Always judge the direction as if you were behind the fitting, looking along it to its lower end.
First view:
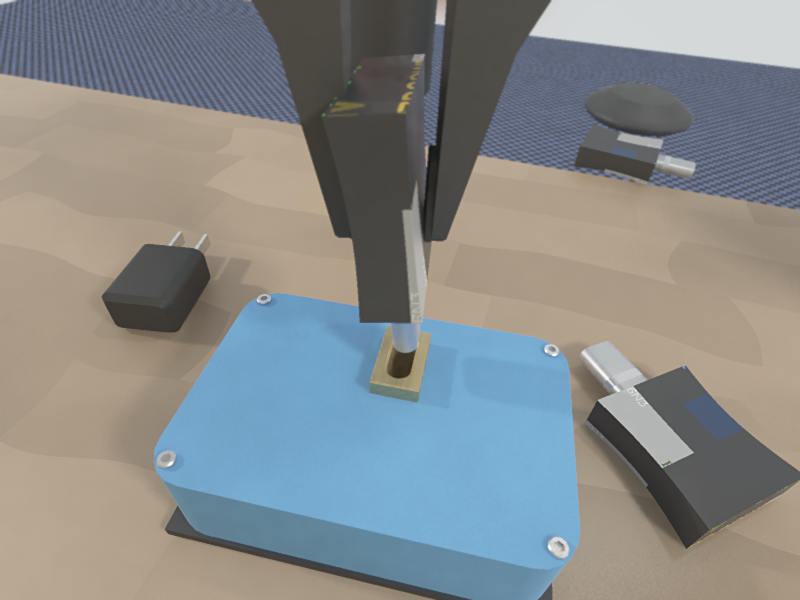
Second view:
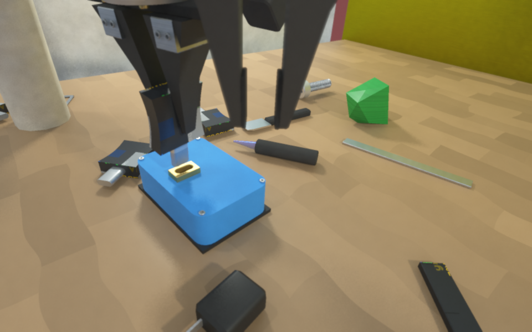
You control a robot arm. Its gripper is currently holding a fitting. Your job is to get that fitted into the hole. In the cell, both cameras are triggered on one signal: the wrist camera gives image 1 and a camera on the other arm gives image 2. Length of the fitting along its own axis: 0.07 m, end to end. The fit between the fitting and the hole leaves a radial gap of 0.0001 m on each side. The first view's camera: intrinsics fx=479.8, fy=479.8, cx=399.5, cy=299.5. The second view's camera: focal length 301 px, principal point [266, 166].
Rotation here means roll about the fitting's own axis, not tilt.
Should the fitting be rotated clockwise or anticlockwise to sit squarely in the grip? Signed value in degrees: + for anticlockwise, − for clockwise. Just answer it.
7
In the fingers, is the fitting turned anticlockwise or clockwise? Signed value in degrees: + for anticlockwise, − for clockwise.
-7
